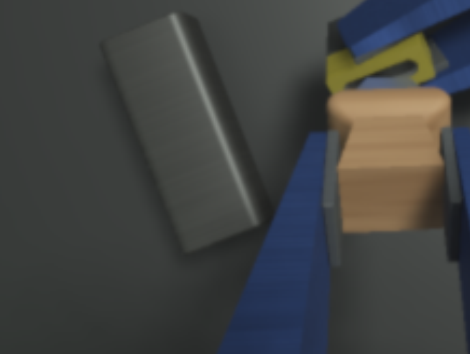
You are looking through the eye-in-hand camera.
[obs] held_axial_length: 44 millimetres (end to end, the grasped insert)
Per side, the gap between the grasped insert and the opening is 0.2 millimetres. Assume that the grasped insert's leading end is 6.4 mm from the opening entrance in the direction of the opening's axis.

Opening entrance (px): x=380, y=78
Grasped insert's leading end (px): x=388, y=80
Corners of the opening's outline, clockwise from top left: x=345, y=86, x=411, y=61, x=416, y=71, x=351, y=96
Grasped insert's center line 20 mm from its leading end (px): x=389, y=127
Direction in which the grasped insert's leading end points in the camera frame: [-0.04, -0.60, 0.80]
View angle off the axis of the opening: 33°
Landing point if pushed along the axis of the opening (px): x=386, y=67
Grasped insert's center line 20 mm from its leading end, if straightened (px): x=393, y=126
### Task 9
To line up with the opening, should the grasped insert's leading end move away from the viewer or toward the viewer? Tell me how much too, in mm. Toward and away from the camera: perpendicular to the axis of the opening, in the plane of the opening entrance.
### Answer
4 mm away
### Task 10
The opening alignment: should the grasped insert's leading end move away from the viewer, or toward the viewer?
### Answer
Away
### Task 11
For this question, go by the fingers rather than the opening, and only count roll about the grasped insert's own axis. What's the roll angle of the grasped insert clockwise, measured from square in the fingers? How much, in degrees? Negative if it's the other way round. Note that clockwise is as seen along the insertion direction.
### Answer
0
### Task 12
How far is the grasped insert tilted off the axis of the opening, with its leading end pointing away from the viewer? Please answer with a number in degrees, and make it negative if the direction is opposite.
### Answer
-1
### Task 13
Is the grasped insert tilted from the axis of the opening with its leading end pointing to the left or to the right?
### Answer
Right
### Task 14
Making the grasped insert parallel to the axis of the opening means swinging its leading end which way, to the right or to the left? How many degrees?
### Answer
2° left
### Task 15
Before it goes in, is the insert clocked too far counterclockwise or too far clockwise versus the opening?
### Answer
clockwise
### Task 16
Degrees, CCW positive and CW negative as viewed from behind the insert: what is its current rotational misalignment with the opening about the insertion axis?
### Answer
-21°
